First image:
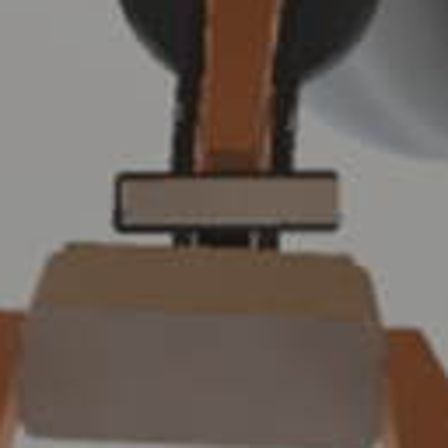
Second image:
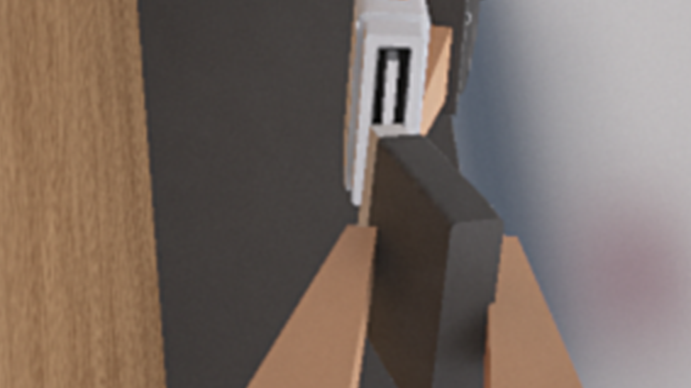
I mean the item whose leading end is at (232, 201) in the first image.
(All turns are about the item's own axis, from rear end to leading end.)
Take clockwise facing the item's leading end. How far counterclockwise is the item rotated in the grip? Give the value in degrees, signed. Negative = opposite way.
3
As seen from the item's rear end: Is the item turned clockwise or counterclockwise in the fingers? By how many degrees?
3° clockwise
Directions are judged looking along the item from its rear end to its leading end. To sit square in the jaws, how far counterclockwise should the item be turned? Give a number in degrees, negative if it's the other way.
3
